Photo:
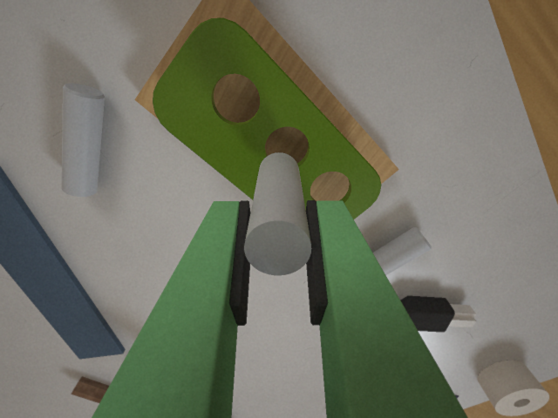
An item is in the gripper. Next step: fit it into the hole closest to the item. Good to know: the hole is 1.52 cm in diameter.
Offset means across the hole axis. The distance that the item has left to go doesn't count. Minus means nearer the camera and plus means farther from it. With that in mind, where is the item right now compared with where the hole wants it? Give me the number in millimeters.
+4.9 mm

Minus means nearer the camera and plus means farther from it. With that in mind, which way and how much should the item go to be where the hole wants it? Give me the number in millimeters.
-4.9 mm

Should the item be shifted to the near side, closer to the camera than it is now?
Yes

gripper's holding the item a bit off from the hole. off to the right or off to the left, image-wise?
to the left

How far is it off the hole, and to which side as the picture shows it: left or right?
3.3 mm to the left
